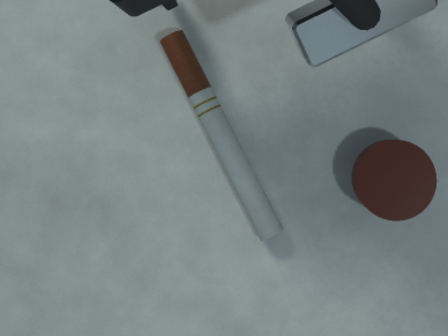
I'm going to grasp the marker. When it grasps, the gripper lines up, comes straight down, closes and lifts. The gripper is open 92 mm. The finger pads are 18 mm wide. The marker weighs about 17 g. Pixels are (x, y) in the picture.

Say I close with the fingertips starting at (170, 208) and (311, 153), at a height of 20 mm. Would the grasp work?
No.
